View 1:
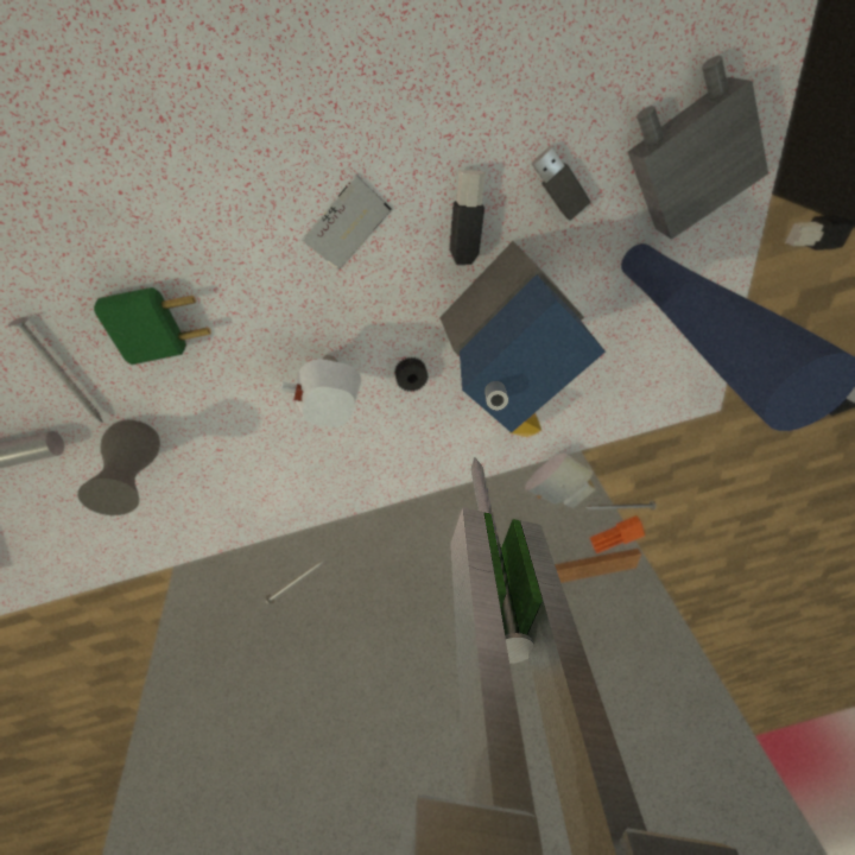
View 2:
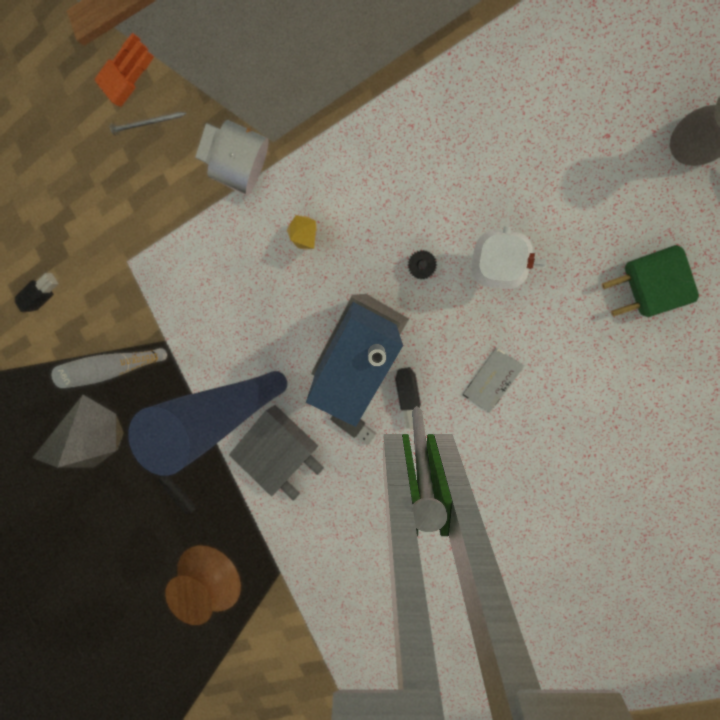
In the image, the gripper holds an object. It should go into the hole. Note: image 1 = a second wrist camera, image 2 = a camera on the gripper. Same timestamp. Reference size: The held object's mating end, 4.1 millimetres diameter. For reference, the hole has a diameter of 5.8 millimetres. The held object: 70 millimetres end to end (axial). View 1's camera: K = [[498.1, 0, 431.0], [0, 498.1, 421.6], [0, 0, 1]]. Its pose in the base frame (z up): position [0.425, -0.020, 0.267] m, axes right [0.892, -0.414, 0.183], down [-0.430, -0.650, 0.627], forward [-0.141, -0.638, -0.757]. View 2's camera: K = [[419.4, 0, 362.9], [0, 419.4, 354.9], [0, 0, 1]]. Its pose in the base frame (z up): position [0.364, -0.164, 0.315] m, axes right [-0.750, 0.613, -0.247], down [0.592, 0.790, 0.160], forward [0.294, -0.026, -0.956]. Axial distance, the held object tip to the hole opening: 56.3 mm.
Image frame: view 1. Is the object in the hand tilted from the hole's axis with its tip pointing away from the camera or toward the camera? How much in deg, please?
Toward, 4 deg

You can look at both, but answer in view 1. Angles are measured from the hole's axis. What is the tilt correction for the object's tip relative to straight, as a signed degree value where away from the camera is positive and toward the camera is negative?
+4°

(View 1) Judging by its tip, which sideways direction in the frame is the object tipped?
Left

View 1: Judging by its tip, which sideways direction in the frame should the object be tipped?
Right

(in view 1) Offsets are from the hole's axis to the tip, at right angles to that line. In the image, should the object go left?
No

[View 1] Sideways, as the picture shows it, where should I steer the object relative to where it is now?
Further right

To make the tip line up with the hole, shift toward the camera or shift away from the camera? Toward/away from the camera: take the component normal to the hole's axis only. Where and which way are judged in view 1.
Away

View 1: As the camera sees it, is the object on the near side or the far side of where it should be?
the near side

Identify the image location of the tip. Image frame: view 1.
[474, 457]

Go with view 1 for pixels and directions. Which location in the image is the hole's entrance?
[497, 400]

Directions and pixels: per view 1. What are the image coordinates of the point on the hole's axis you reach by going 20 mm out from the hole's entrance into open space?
[501, 422]

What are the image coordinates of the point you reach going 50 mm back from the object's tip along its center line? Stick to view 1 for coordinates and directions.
[498, 576]

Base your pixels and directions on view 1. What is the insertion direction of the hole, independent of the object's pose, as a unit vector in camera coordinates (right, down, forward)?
[0.02, -0.48, 0.88]

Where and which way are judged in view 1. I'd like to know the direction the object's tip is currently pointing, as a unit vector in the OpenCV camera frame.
[-0.05, -0.52, 0.85]

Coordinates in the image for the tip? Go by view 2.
[416, 406]

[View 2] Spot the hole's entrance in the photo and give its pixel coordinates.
[377, 357]

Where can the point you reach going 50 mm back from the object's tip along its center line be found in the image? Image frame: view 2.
[423, 472]

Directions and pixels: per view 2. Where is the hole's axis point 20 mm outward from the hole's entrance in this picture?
[378, 370]

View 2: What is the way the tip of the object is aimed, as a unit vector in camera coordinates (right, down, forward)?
[0.08, -0.26, 0.96]

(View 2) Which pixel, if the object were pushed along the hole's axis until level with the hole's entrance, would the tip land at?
[403, 362]

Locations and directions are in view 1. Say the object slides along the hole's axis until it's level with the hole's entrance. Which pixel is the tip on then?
[468, 387]

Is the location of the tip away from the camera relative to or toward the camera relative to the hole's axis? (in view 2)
Away
